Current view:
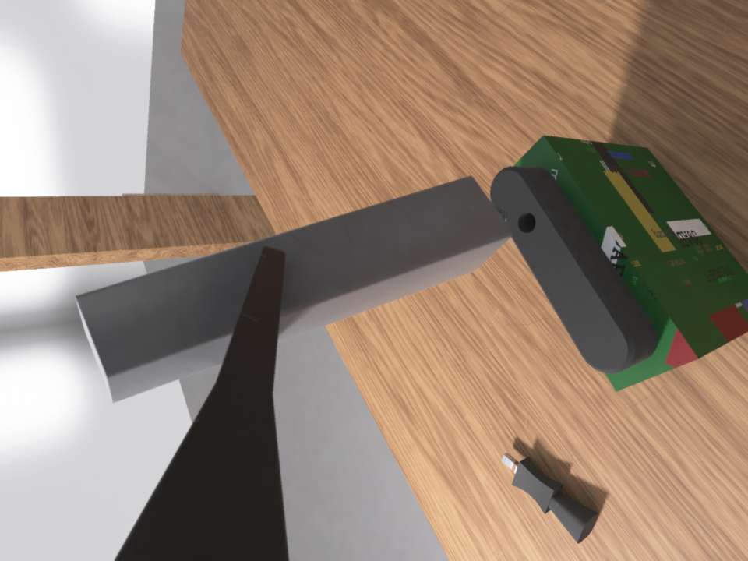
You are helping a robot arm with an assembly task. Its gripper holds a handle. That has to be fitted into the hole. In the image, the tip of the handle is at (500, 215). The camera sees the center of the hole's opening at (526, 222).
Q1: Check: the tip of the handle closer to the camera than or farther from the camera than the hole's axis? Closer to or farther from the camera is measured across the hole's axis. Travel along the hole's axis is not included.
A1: Farther
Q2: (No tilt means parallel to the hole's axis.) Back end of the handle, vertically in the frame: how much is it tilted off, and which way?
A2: 10°, down
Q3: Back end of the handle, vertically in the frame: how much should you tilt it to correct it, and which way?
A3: 10°, up
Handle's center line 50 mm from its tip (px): (390, 252)
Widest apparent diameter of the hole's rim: 21 px
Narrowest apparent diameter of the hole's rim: 18 px
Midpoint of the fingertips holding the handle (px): (260, 288)
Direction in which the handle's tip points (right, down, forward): [0.78, -0.29, 0.56]
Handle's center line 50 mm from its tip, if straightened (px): (385, 221)
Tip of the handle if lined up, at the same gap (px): (506, 224)
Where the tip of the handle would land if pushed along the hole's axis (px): (520, 214)
